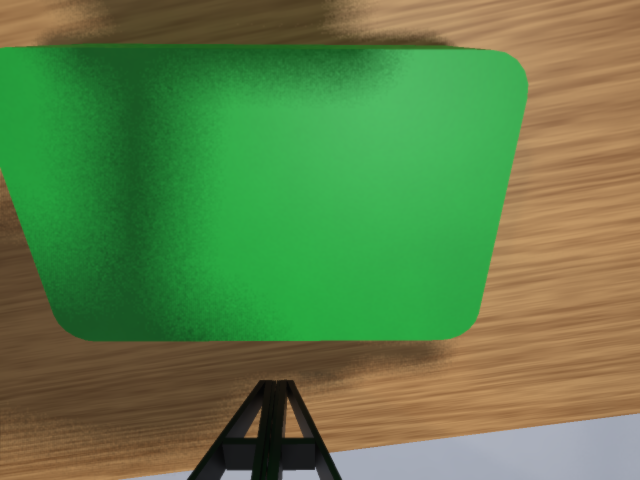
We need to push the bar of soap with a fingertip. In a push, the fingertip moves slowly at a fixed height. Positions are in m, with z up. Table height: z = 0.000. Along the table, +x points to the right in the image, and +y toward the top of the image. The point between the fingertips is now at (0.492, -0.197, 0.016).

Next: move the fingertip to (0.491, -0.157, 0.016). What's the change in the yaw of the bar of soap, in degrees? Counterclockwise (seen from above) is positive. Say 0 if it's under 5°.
0

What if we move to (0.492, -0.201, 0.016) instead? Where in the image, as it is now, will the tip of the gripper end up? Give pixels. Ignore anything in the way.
(277, 398)

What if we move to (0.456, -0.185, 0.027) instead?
(116, 388)

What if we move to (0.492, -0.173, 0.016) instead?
(272, 317)

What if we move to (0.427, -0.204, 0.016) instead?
(47, 407)
